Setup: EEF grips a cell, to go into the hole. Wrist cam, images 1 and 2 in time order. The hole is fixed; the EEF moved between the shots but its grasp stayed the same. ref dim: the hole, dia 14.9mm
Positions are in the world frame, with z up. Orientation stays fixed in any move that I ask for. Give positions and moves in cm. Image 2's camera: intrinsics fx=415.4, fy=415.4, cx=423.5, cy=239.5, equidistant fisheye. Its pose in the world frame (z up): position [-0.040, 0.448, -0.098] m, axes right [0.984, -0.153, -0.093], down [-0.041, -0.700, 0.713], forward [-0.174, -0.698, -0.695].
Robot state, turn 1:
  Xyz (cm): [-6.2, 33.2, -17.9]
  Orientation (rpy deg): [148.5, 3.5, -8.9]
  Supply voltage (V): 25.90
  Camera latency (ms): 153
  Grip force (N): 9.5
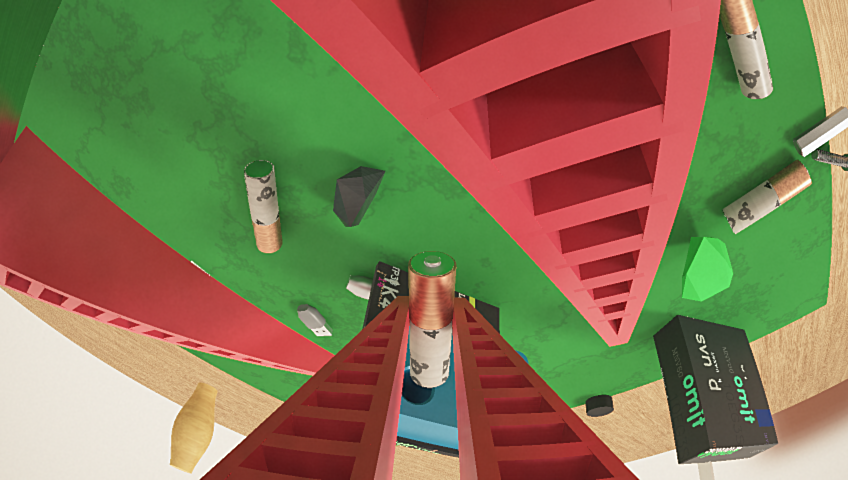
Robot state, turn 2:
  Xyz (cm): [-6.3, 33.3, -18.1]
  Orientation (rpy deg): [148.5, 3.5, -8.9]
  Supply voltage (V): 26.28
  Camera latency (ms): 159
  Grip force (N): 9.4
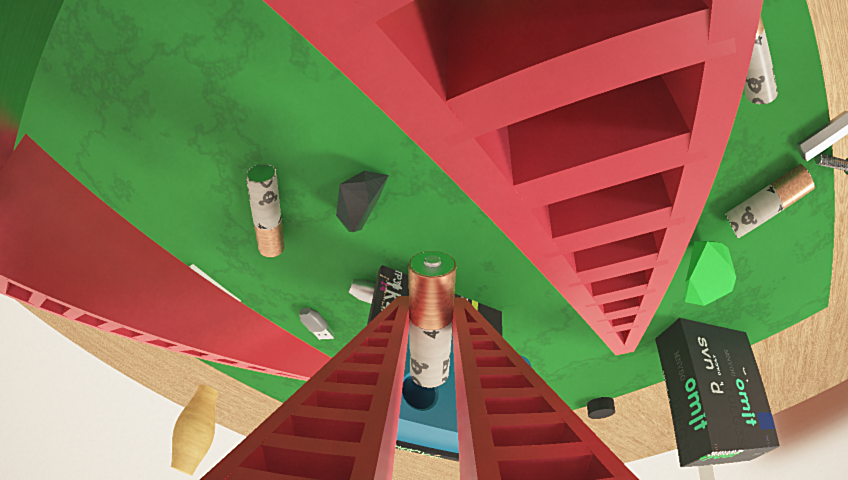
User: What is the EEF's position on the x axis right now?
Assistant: -6.3 cm
